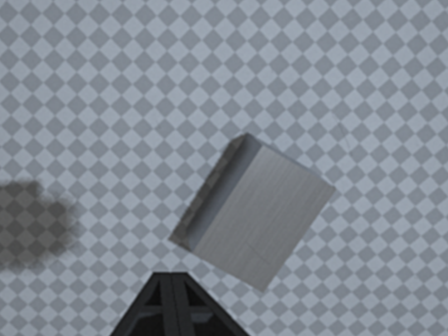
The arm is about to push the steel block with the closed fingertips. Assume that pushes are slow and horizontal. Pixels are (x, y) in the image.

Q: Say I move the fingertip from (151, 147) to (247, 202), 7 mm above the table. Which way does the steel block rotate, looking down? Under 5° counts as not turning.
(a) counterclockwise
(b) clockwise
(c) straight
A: c
